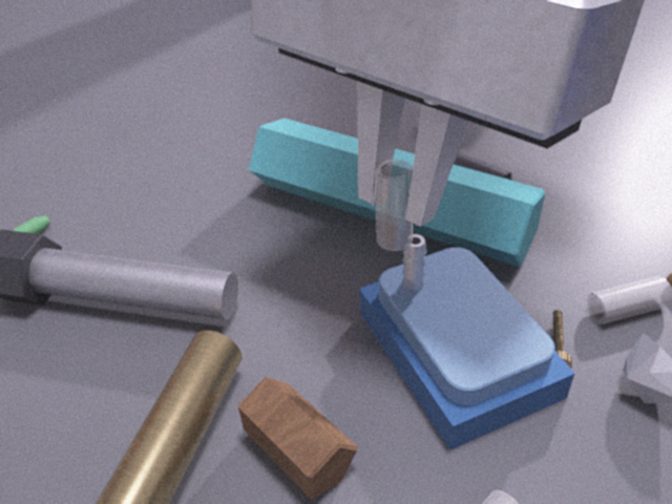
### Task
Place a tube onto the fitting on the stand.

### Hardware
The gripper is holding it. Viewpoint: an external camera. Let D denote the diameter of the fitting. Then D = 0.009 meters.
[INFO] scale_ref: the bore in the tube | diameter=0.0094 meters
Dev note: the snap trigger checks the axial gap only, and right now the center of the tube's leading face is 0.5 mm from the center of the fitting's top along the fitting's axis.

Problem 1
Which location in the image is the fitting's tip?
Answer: (415, 240)
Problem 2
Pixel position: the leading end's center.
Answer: (394, 240)
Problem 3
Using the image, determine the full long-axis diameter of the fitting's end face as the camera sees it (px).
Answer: 19 px
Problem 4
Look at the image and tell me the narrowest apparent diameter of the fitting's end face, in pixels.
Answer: 12 px
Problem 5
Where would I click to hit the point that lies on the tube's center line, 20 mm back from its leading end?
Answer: (394, 196)
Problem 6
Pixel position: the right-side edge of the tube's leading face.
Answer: (412, 240)
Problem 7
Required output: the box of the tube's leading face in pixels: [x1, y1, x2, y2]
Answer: [377, 229, 412, 251]
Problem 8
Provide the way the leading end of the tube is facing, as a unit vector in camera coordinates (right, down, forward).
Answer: [0.07, 0.77, 0.64]
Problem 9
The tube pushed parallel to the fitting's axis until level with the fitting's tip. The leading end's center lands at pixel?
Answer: (394, 241)
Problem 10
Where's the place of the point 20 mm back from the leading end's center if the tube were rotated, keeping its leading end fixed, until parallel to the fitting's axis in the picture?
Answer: (395, 197)
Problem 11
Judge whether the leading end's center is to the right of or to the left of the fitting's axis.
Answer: left
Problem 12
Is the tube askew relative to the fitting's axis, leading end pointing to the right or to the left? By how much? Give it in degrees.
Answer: right, 1.5°
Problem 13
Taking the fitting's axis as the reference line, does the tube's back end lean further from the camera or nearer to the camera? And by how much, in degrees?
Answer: further, 2.3°
